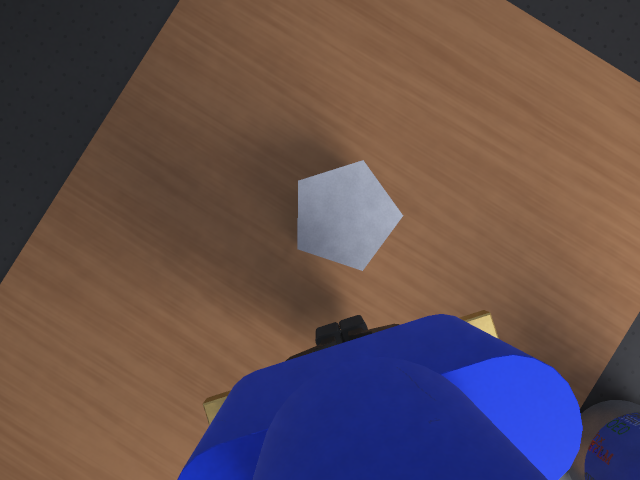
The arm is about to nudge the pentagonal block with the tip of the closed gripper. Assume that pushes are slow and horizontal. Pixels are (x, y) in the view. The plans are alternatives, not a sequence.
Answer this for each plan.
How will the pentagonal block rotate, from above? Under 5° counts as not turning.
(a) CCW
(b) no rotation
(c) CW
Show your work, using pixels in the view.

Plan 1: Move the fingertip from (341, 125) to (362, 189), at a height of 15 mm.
Center of mass: (343, 217)
Looking along the push, its line passes 11 mm left of the center of mass.
Pushing on the left turns it clockwise.
Answer: c

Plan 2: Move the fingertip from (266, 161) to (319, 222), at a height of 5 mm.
Center of mass: (343, 217)
Looking along the push, its line passes 9 mm right of the center of mass.
Pushing on the right turns it counterclockwise.
Answer: a

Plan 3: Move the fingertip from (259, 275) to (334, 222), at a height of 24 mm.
Center of mass: (343, 217)
The line of the push goes through the center of mass.
That leaves almost no lever to turn it.
Answer: b

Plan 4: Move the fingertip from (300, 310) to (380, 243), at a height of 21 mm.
Center of mass: (343, 217)
Looking along the push, its line passes 18 mm right of the center of mass.
Pushing on the right turns it counterclockwise.
Answer: a

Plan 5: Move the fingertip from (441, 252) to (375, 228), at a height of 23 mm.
Center of mass: (343, 217)
The line of the push goes through the center of mass.
That leaves almost no lever to turn it.
Answer: b

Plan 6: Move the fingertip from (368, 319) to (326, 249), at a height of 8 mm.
Center of mass: (343, 217)
Looking along the push, its line passes 13 mm left of the center of mass.
Pushing on the left turns it clockwise.
Answer: c

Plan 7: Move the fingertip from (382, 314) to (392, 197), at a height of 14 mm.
Center of mass: (343, 217)
Looking along the push, its line passes 20 mm right of the center of mass.
Pushing on the right turns it counterclockwise.
Answer: a

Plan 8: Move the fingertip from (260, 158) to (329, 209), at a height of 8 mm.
Center of mass: (343, 217)
The line of the push goes through the center of mass.
That leaves almost no lever to turn it.
Answer: b
